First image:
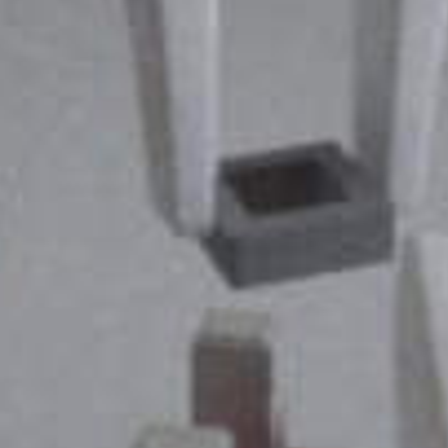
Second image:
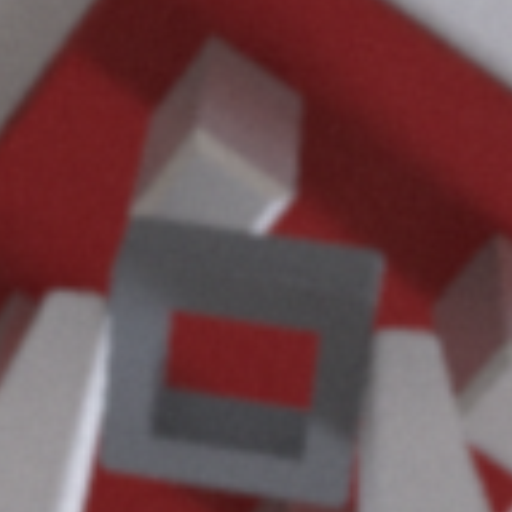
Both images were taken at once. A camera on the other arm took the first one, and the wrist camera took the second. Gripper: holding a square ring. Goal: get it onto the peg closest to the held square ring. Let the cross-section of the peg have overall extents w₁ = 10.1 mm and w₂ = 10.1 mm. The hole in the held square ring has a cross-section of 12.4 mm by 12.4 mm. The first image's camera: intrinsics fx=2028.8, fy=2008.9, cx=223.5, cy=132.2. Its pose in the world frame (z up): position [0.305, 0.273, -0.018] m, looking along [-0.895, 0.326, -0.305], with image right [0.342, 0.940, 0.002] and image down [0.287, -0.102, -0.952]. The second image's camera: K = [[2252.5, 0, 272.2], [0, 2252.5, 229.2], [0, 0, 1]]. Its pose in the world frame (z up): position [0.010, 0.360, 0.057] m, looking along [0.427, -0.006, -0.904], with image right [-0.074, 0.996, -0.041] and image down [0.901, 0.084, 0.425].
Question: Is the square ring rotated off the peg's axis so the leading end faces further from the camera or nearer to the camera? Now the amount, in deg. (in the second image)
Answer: Nearer, 6 deg
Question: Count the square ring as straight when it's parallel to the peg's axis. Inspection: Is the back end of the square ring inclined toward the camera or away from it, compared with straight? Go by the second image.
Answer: The back end is inclined 6° away from the camera.
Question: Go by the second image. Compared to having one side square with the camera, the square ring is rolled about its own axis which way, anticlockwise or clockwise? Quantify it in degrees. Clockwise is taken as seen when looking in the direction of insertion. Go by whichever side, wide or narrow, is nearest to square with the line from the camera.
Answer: Anticlockwise, 7 deg
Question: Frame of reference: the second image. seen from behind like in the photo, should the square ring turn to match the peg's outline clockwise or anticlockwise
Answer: clockwise
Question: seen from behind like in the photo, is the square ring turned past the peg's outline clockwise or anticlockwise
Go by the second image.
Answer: anticlockwise
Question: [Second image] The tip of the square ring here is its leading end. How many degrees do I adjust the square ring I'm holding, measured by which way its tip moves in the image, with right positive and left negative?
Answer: -4°
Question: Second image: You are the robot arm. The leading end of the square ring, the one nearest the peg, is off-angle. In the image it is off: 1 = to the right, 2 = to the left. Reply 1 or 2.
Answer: 1
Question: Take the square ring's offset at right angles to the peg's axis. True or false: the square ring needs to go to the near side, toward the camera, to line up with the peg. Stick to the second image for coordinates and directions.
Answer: True
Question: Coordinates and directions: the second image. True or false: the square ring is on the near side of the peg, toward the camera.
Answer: False
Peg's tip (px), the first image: (239, 322)
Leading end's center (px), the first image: (286, 239)
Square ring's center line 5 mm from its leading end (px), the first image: (285, 201)
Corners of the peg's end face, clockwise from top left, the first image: (214, 308), (275, 313), (264, 337), (201, 331)
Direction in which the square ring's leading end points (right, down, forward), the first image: [0.04, 0.90, 0.42]
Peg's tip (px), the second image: (209, 211)
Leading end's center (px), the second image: (245, 336)
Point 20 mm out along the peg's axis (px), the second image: (192, 320)
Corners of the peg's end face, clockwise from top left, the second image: (198, 152), (273, 202), (220, 268), (146, 219)
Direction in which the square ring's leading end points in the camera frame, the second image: [0.13, -0.51, 0.85]
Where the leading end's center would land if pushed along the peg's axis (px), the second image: (252, 269)
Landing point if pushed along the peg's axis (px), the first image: (284, 333)
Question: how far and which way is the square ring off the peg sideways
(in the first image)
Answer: 6 mm right
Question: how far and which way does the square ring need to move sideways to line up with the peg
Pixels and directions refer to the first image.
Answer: 6 mm left
